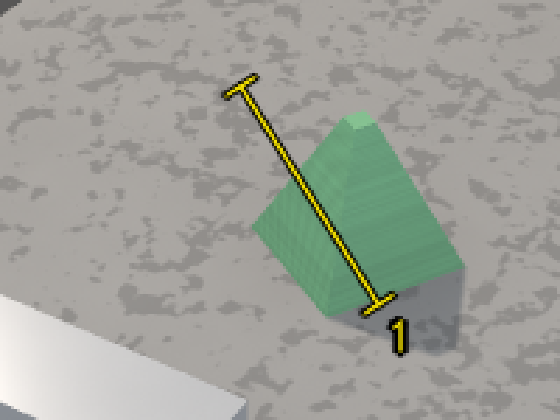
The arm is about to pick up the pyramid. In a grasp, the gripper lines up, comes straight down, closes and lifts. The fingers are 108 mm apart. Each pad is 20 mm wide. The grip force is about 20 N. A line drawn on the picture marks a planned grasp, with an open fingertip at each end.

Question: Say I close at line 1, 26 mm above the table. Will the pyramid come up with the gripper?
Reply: Yes.
